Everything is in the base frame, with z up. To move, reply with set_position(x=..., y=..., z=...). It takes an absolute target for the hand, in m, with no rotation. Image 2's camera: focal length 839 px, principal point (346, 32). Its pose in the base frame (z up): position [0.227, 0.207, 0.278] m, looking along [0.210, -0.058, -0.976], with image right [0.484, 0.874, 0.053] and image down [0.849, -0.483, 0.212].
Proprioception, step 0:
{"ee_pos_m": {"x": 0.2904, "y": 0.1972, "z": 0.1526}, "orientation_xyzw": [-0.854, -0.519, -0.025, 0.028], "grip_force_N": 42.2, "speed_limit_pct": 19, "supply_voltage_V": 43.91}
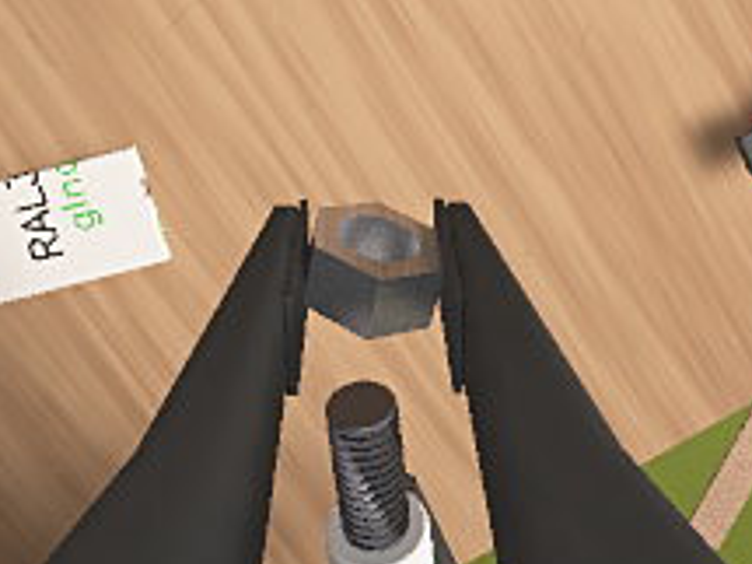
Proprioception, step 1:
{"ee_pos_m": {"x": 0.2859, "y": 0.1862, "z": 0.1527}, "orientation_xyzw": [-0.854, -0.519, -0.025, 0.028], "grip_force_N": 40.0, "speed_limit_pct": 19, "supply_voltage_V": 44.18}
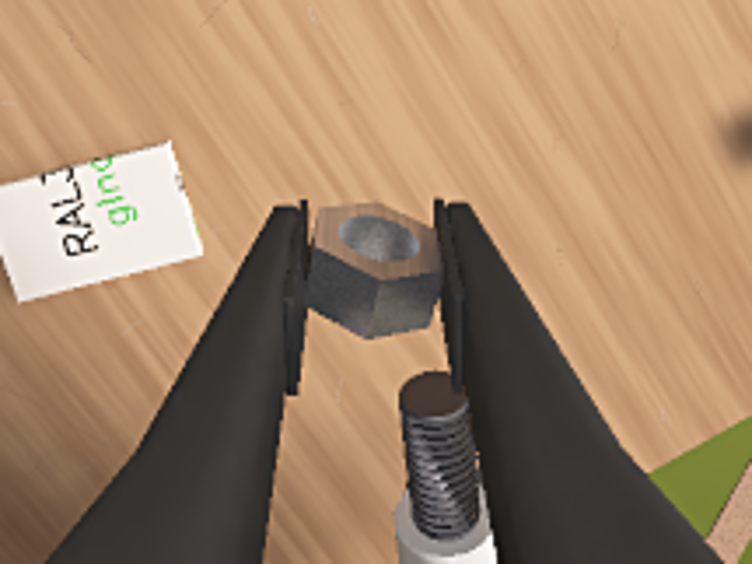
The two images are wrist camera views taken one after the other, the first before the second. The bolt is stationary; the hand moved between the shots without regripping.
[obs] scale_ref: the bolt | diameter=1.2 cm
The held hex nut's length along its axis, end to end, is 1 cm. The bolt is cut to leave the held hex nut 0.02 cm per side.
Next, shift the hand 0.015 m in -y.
set_position(x=0.2859, y=0.1712, z=0.1527)
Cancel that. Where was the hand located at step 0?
{"x": 0.2904, "y": 0.1972, "z": 0.1526}
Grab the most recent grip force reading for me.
40.0 N
